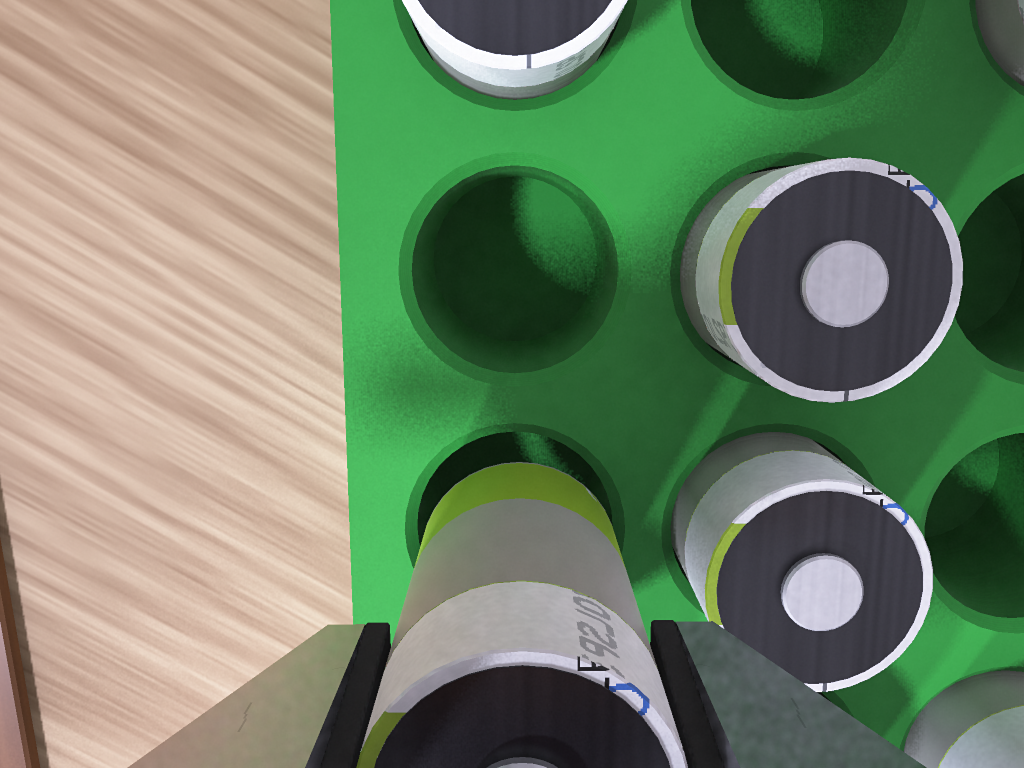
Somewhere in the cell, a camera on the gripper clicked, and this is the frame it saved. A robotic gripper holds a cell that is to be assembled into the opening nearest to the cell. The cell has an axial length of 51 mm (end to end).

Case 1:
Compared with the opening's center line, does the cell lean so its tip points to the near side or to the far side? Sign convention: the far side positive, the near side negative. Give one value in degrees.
0

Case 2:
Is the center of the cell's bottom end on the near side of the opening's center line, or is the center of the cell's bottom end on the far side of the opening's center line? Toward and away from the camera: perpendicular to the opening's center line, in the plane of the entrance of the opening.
far side

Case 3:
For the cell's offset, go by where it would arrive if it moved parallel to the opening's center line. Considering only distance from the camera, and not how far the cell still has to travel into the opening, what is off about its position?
It is too far from the camera

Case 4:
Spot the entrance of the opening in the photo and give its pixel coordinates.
(514, 530)

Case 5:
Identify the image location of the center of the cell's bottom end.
(519, 555)

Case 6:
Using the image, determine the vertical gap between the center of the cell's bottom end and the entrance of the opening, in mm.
2

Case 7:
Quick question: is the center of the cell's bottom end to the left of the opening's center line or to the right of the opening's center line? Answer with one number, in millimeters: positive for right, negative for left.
1

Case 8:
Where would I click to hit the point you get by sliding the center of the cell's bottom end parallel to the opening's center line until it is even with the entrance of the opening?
(519, 549)

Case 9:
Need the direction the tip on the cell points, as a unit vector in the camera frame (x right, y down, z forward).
[0.00, -0.18, 0.98]

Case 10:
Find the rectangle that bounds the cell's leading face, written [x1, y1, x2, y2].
[422, 462, 615, 644]
